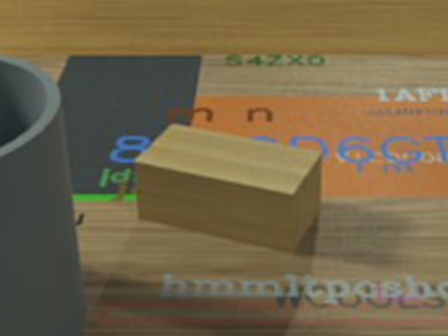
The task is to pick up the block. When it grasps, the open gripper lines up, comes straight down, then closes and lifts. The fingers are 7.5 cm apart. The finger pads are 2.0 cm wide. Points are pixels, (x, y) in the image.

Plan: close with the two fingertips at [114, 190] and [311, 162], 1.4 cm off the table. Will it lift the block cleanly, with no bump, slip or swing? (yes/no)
yes
